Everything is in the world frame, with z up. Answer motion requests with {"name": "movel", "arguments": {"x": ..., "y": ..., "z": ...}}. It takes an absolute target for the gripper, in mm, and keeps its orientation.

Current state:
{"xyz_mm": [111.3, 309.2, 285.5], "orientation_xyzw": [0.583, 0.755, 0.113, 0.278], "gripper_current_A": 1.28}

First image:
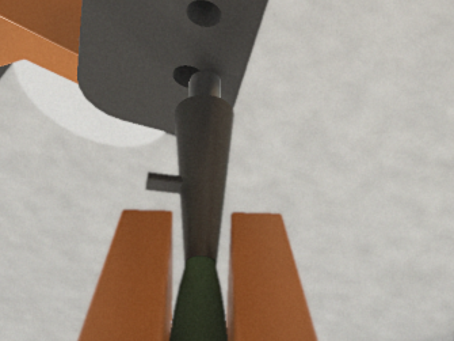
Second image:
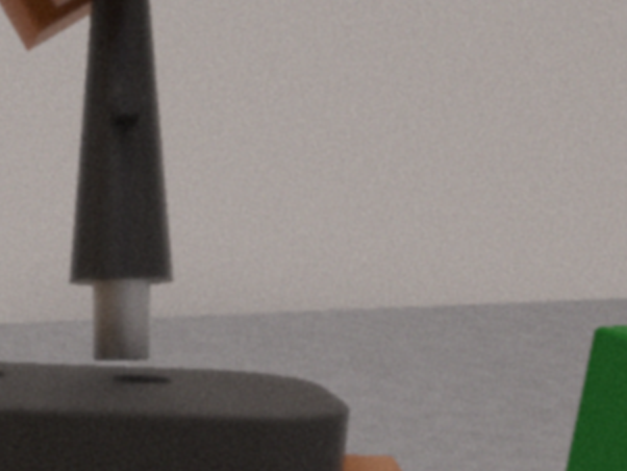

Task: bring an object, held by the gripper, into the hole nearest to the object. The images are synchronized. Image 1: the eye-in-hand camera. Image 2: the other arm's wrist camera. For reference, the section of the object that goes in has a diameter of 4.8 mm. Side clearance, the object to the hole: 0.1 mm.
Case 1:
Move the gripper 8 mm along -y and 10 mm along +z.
{"name": "movel", "arguments": {"x": 111.3, "y": 301.2, "z": 295.5}}
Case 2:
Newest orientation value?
[0.583, 0.755, 0.113, 0.278]
